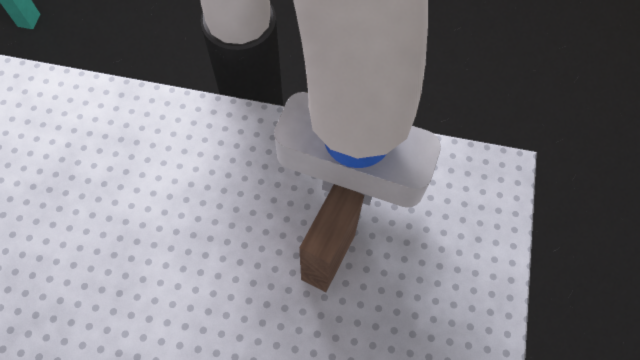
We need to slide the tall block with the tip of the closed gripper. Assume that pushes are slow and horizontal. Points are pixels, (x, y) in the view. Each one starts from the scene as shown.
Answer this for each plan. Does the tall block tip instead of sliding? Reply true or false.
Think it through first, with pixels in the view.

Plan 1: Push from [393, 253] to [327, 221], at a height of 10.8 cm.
Center of mass: [330, 241]
The push is 10.8 cm up, and the edge of the base is 1.4 cm past the center of mass.
Tipping takes table friction over about 0.1, and most tables have more.
Answer: true

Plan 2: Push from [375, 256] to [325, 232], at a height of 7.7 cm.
Center of mass: [330, 241]
The push is 7.7 cm up, and the edge of the base is 1.4 cm past the center of mass.
Tipping takes table friction over about 0.2, and most tables have more.
Answer: true
